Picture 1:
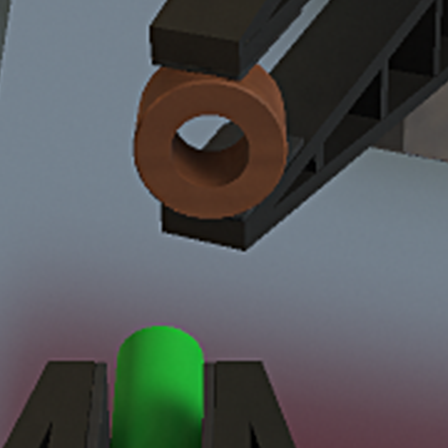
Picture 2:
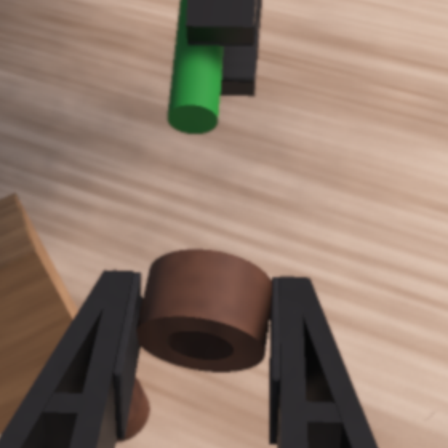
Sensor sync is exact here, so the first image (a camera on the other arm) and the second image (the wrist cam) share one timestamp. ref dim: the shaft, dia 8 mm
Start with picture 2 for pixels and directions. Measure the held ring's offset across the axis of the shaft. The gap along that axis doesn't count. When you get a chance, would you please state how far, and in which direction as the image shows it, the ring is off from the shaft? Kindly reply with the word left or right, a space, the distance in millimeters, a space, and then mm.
right 4 mm

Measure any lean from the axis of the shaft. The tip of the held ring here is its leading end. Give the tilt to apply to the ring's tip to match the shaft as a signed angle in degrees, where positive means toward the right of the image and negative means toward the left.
-6°

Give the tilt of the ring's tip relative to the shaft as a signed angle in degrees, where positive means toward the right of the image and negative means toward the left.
+6°

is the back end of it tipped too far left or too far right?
left

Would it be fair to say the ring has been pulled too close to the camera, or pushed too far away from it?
pulled

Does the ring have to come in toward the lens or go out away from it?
out

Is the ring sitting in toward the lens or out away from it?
in
